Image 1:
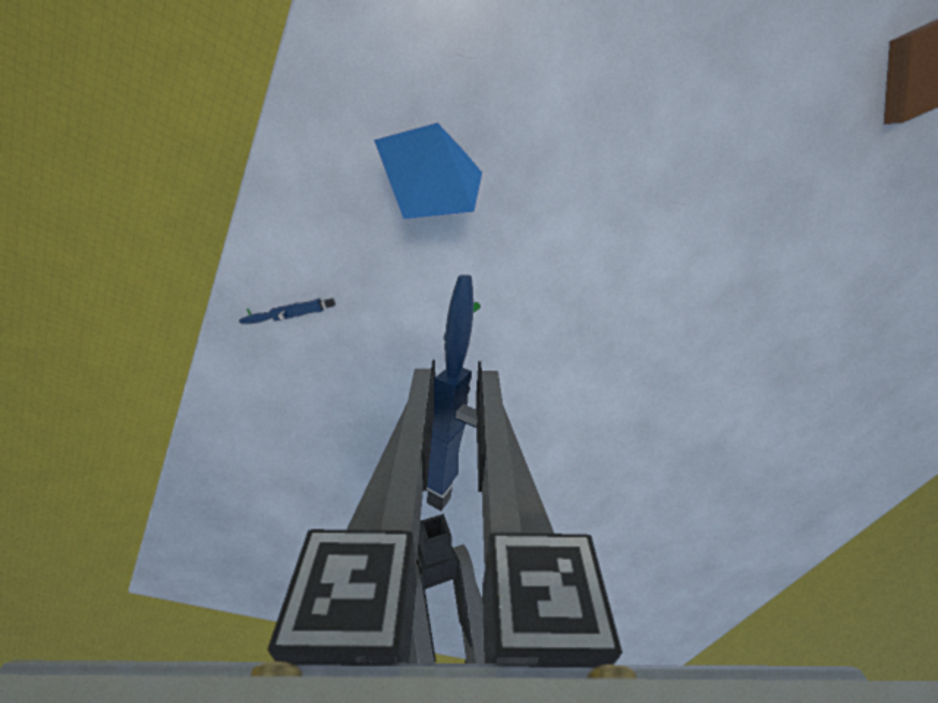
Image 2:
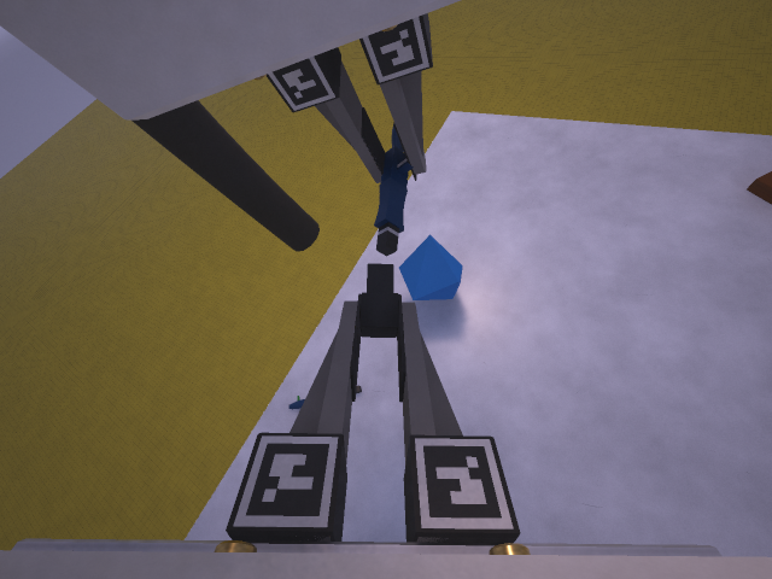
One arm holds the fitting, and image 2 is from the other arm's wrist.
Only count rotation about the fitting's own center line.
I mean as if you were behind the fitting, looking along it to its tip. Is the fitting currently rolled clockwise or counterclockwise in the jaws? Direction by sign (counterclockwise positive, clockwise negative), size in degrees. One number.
-28.9
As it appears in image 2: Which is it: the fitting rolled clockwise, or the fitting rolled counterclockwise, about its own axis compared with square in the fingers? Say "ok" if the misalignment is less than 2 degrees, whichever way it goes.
counterclockwise
